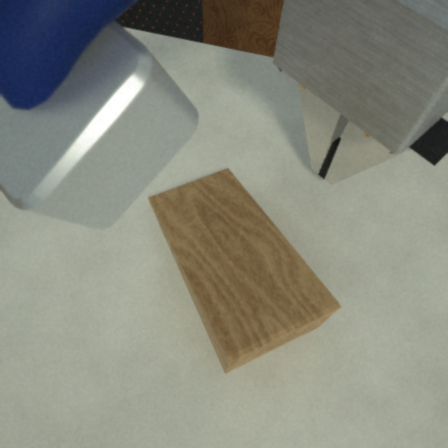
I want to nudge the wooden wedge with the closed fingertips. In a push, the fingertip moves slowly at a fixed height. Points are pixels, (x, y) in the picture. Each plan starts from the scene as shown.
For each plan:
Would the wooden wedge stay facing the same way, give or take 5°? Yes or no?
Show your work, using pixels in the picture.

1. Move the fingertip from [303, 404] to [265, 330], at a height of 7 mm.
Center of mass: [240, 274]
The line of the push goes through the center of mass.
That leaves almost no lever to turn it.
Answer: Yes

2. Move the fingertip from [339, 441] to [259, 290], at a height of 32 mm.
Center of mass: [240, 274]
The line of the push goes through the center of mass.
That leaves almost no lever to turn it.
Answer: Yes
